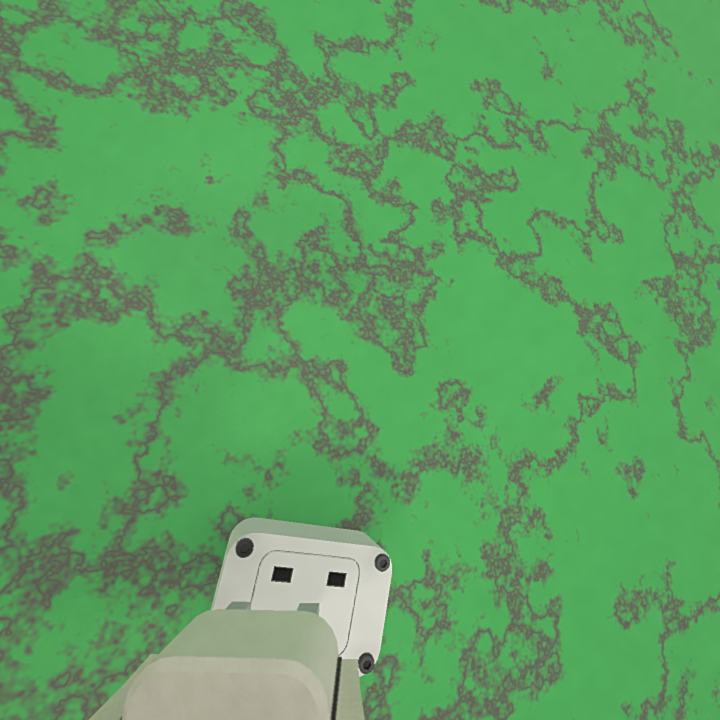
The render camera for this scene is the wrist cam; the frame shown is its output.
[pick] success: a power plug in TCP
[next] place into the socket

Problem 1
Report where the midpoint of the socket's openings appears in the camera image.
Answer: (304, 604)
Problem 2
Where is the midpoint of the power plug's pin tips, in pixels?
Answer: (273, 642)
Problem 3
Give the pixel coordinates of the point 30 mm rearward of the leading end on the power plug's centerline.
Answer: (238, 716)
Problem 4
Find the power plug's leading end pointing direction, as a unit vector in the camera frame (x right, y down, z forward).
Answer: [0.03, 0.22, 0.97]
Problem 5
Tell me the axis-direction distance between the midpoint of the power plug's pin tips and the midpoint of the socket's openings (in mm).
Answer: 22.8 mm
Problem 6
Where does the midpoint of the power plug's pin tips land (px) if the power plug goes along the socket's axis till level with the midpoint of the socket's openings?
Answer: (269, 607)
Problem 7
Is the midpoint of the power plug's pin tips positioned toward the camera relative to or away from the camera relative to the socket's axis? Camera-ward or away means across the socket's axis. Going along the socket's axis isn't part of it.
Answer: Toward
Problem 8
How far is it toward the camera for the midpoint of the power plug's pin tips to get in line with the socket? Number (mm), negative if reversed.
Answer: -4.4
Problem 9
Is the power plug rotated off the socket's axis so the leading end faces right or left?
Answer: Right
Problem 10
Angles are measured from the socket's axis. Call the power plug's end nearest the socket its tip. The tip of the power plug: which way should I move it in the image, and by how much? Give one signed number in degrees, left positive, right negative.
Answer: 18°
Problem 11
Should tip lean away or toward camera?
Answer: toward
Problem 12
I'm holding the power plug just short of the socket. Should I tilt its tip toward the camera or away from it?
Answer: Toward the camera.
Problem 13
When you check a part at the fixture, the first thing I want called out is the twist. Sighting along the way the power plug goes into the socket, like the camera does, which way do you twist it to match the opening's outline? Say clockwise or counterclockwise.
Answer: clockwise
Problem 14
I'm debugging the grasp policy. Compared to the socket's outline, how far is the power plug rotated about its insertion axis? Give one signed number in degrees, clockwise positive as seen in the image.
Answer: -11°
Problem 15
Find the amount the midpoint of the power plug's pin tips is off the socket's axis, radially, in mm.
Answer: 13.4 mm
